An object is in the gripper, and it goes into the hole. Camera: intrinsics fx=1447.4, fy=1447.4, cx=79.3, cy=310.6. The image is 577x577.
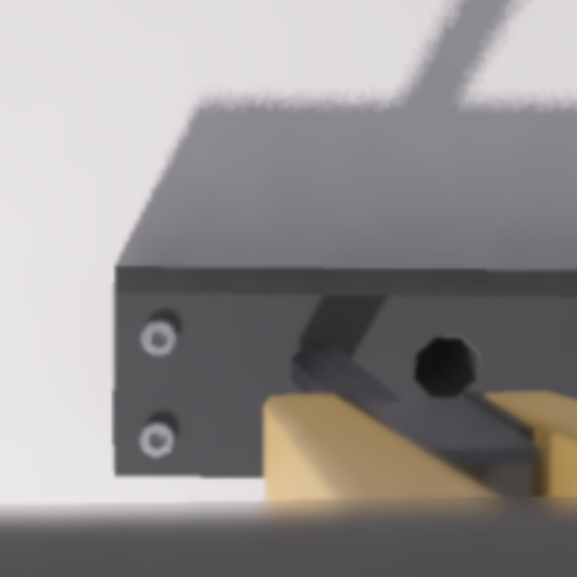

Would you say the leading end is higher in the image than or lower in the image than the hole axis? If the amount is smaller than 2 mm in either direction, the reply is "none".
none
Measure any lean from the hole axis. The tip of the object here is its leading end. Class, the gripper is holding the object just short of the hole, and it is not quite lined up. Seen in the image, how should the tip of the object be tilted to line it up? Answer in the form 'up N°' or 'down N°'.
up 6°
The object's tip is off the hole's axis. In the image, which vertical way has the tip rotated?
Down
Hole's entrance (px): [446, 367]
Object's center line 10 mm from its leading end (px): [332, 381]
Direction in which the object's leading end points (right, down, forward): [0.00, -0.12, 0.99]
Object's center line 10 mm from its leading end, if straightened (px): [330, 389]
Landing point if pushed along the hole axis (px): [315, 364]
